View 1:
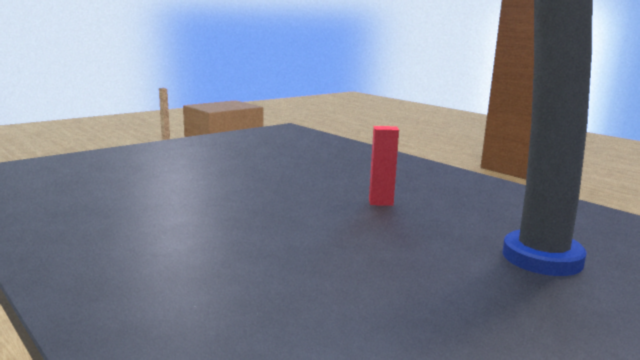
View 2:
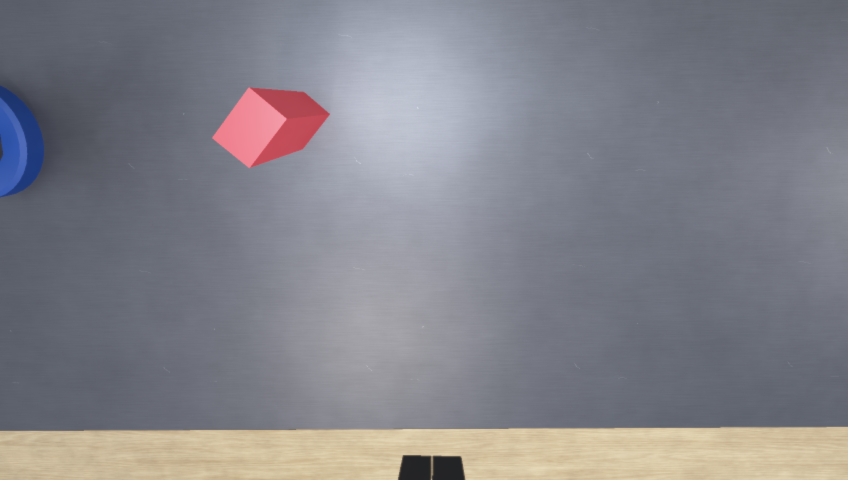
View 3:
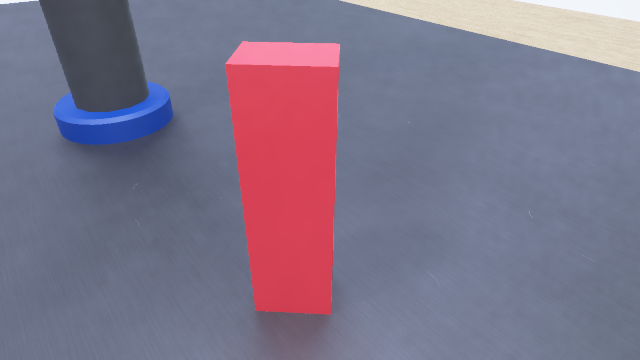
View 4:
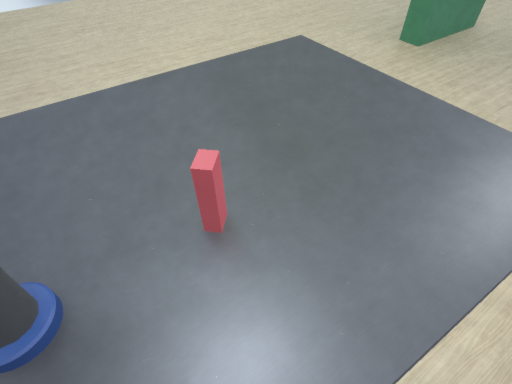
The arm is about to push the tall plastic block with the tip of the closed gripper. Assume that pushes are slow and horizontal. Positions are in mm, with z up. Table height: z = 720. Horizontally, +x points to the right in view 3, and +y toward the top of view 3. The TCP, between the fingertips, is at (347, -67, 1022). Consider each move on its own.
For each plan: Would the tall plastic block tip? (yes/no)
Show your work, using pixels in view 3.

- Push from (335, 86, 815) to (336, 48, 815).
Center of mass: (292, 194)
Path: (291, 76) to (288, 114)
The push is 95 mm up, and the edge of the base is 13 mm past the center of mass.
Tipping takes table friction over about 0.1, and most tables have more.
Answer: yes

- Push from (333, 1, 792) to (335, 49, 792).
Center of mass: (292, 194)
Path: (270, 258) to (290, 167)
The push is 72 mm up, and the edge of the base is 12 mm past the center of mass.
Tipping takes table friction over about 0.2, and most tables have more.
Answer: yes
